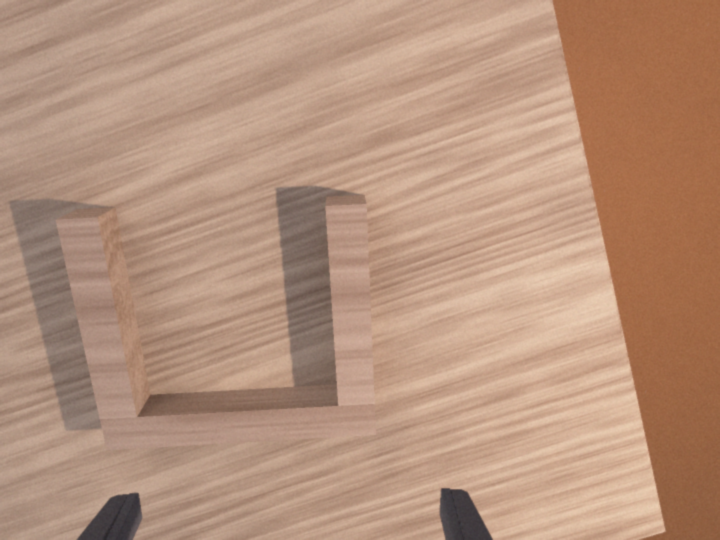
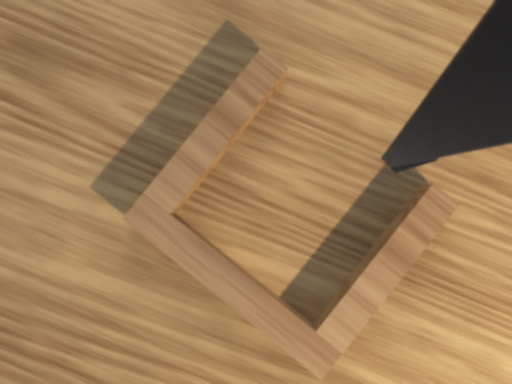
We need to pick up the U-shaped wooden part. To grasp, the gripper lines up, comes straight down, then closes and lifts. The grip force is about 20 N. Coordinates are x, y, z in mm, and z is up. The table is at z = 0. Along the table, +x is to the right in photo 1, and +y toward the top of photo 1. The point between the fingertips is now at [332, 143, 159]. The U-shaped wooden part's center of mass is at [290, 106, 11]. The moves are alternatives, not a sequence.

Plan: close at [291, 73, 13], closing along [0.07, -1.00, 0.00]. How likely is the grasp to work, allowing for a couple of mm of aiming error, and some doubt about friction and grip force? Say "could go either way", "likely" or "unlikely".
likely

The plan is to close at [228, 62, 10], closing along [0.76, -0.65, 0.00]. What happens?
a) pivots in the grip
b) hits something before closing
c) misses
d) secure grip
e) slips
e

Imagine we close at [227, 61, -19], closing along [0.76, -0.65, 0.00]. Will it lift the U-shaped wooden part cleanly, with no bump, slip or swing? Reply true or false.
false

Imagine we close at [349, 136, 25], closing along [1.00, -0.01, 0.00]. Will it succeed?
No.

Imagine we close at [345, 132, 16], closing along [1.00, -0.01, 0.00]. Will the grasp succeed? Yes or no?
Yes
